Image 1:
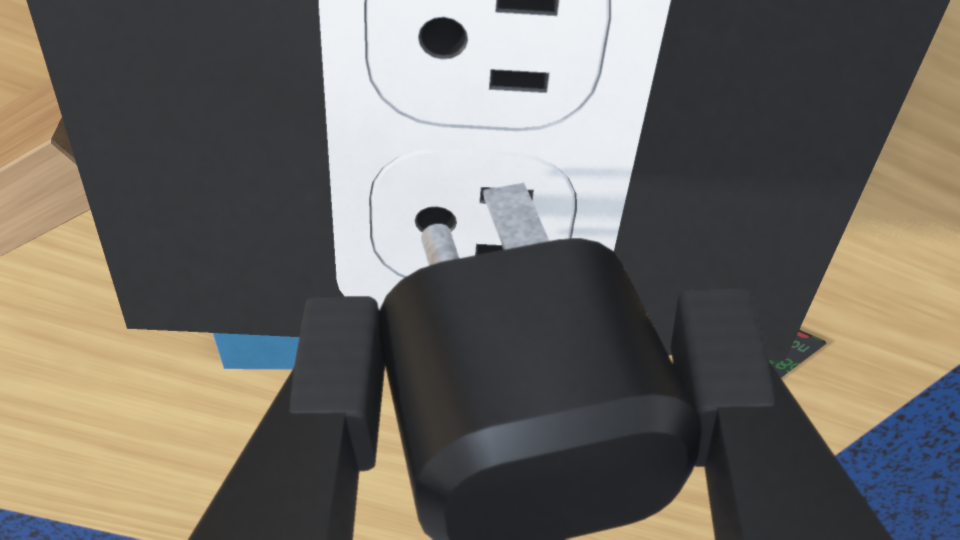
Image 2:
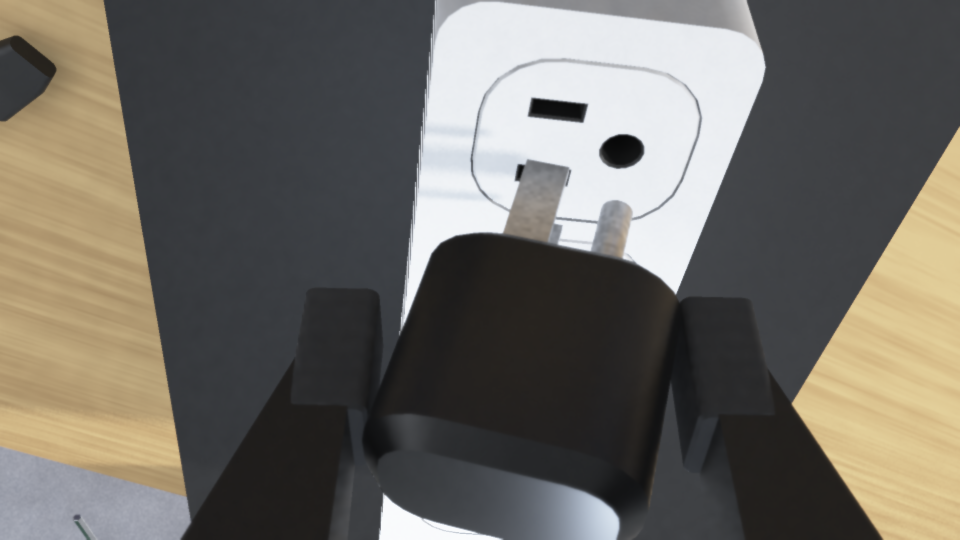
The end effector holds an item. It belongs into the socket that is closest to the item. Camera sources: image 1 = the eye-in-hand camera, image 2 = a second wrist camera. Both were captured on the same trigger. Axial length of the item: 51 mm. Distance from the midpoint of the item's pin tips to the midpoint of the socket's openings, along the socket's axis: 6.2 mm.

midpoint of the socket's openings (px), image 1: (471, 223)
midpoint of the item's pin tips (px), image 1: (472, 227)
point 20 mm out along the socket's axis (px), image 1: (469, 317)
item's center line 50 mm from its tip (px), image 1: (565, 488)
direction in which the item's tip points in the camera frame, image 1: [-0.22, -0.65, 0.73]
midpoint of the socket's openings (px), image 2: (583, 147)
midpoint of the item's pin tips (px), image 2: (579, 201)
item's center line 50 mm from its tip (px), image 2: (497, 497)
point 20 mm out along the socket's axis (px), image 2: (591, 241)
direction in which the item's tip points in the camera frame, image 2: [0.26, -0.75, 0.61]
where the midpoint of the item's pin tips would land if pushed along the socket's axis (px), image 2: (576, 173)
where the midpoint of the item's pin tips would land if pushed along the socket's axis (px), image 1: (473, 199)
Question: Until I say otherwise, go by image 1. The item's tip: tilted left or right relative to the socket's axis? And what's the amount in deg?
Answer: left, 14°
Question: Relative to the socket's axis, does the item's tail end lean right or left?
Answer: right
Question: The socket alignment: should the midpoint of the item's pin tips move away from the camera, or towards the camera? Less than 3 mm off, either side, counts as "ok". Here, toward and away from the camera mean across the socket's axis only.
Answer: away
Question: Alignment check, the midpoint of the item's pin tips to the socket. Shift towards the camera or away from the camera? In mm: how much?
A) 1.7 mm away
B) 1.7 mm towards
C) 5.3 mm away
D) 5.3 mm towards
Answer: C
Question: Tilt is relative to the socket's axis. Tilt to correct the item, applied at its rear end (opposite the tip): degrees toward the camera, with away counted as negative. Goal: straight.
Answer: -5°
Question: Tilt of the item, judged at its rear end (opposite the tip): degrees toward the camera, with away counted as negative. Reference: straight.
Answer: 5°
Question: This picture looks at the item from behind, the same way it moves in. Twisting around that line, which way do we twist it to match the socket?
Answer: Clockwise.
